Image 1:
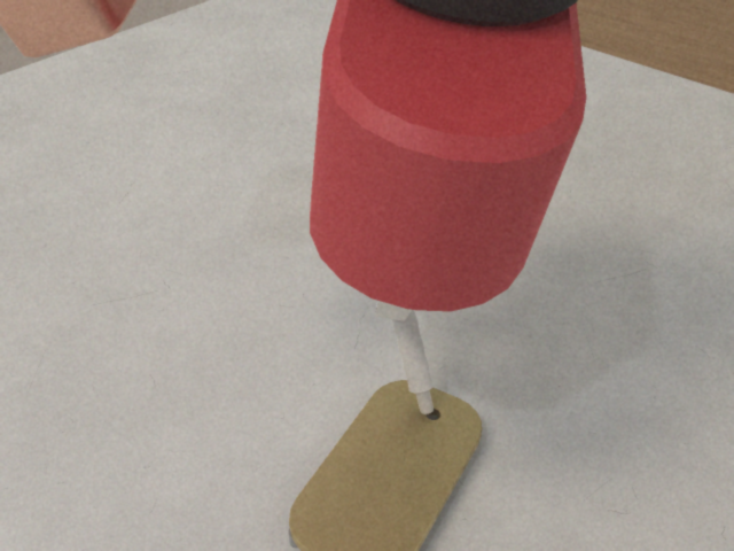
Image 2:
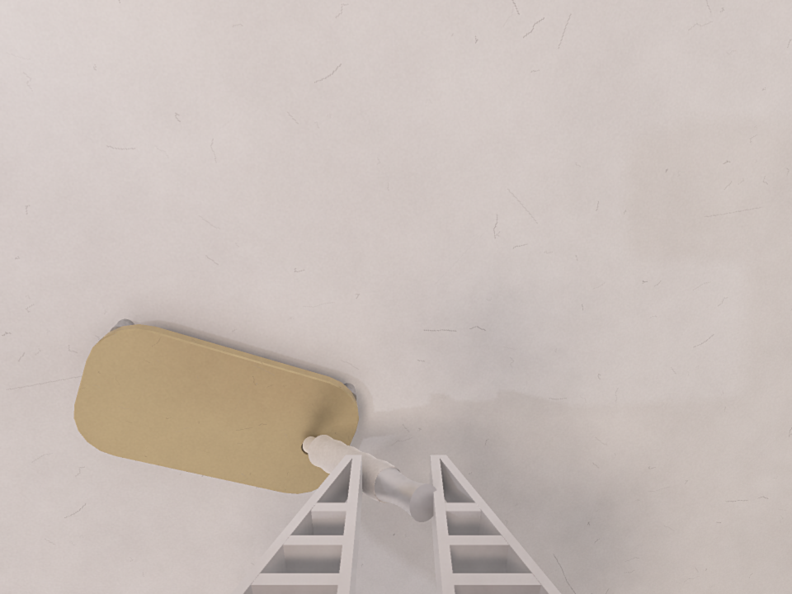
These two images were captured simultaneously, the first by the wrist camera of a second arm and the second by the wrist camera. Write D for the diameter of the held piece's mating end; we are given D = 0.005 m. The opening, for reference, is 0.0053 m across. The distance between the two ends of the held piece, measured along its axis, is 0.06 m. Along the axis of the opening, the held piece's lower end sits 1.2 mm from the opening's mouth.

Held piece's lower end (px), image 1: (427, 411)
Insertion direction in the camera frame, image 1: [-0.02, 0.77, 0.64]
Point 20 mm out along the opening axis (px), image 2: (310, 490)
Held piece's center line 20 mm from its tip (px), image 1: (414, 359)

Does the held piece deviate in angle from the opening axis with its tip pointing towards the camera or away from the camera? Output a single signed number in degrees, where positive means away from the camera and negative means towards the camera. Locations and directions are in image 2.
21

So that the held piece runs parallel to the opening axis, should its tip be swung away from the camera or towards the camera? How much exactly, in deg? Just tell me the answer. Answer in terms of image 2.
21° towards
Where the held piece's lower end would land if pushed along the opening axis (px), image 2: (309, 441)
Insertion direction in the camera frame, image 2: [-0.16, -0.32, 0.93]
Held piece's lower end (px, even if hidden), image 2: (309, 444)
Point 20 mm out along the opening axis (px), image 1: (437, 375)

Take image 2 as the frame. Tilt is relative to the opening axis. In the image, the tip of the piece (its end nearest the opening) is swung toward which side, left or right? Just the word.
left

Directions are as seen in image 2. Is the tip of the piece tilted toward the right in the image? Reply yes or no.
no

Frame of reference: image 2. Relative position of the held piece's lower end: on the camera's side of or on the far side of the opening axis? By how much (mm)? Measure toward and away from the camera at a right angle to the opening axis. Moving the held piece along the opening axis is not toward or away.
2.2 mm to the camera's side

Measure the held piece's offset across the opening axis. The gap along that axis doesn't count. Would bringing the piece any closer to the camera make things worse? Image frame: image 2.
Yes
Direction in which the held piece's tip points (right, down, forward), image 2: [-0.55, 0.04, 0.83]
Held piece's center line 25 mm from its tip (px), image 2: (346, 463)
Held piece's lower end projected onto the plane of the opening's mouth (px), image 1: (427, 413)
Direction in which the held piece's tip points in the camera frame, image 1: [0.24, 0.95, 0.20]
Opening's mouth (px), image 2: (309, 447)
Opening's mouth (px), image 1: (433, 414)

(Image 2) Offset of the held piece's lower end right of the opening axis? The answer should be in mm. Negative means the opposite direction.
-0.2
